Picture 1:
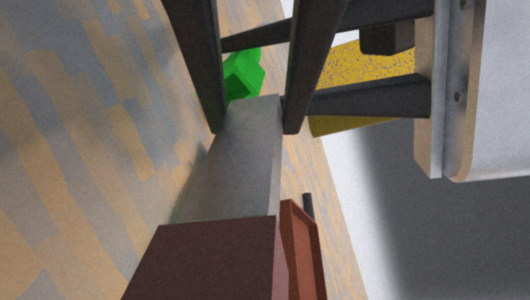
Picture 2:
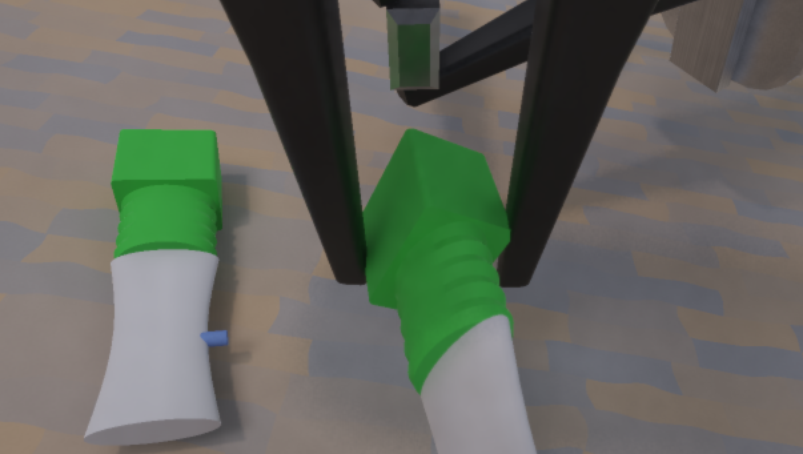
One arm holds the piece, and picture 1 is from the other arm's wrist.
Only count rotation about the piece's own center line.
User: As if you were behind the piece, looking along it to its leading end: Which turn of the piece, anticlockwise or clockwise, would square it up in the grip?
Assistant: anticlockwise
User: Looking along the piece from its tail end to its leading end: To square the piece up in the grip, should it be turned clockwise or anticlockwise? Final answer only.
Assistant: anticlockwise
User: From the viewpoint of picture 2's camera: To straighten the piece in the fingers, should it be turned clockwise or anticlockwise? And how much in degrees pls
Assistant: anticlockwise, 27 degrees
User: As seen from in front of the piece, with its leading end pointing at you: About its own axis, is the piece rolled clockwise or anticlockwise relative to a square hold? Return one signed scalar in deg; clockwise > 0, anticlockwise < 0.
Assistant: -27
